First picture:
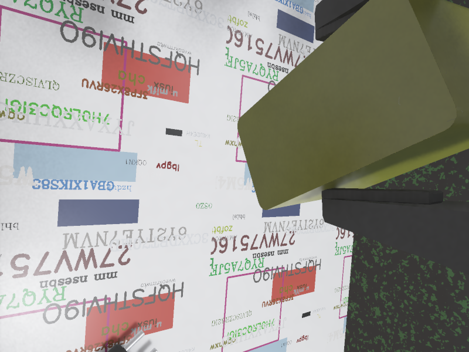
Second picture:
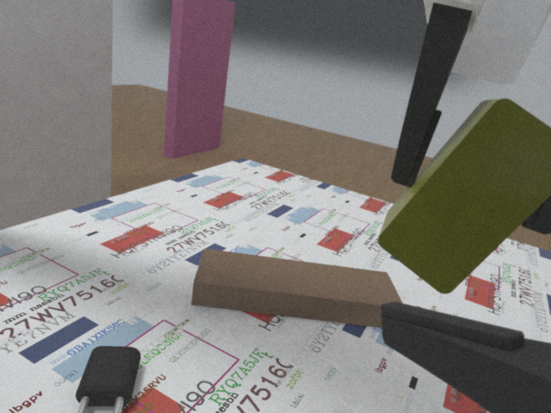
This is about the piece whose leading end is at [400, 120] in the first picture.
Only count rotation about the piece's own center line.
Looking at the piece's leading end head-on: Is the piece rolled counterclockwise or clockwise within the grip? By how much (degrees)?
19° clockwise

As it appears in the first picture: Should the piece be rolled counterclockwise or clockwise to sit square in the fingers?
clockwise

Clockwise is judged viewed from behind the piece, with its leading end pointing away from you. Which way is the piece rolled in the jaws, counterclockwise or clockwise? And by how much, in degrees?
19° counterclockwise
